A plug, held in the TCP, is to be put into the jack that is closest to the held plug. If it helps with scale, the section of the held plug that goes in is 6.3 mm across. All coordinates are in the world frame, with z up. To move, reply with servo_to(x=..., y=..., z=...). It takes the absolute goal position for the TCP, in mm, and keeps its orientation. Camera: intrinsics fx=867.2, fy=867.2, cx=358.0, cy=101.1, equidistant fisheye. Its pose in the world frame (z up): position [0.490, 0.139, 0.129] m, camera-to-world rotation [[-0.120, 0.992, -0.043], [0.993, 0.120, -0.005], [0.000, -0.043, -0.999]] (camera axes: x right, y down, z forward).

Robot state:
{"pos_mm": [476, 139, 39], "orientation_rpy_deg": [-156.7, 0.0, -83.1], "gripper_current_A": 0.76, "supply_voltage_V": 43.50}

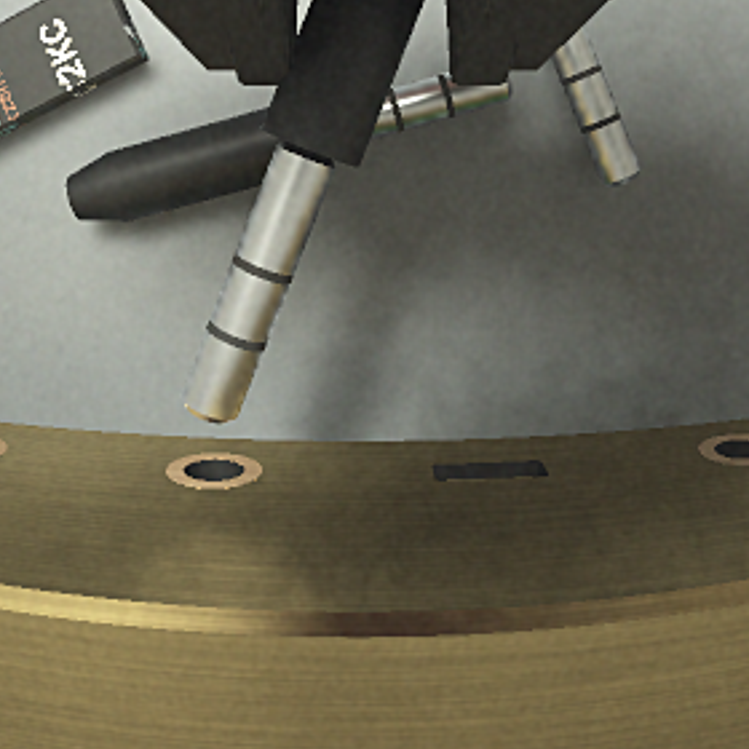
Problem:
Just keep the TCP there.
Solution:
servo_to(x=476, y=139, z=39)

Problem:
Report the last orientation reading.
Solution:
[-156.7, 0.0, -83.1]
